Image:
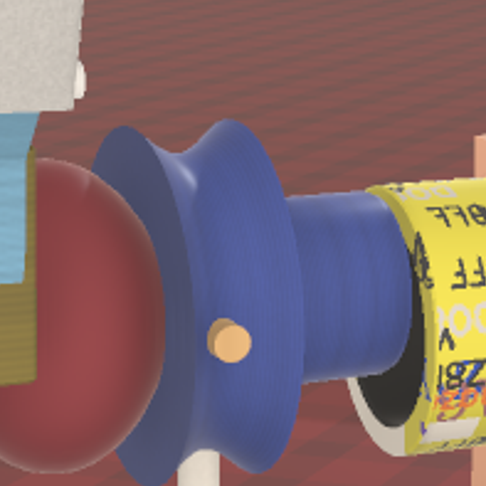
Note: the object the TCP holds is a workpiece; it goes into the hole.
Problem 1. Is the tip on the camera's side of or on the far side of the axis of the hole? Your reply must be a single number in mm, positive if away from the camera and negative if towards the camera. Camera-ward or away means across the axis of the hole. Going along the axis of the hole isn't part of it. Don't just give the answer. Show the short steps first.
Tip at [376, 281], hole at [383, 320]
Gap along the axis ≈ 1.3 mm
Pushed straight in, it lands at [385, 280]
Its miss has a component of 4.7 px towards the camera
Scale that way ≈ 2.5 px/mm
Offset = 4.7 / 2.5 = 1.9 mm
Answer: -1.9

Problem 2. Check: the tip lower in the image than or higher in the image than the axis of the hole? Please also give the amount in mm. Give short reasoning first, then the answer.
Tip at [376, 281], hole at [383, 320]
Gap along the axis ≈ 1.3 mm
Pushed straight in, it lands at [385, 280]
Its miss has a component of 39.7 px up in the image
Scale that way ≈ 6.86 px/mm
Offset = 39.7 / 6.86 = 5.8 mm
Answer: Higher, 5.8 mm
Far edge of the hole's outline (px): [347, 323]
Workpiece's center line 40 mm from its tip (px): [102, 310]
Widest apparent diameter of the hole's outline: 206 px
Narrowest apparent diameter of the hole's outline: 75 px
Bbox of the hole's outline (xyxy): [346, 218, 423, 423]
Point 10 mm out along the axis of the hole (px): [318, 327]
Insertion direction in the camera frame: [0.85, -0.05, 0.53]
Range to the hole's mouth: 36.9 cm
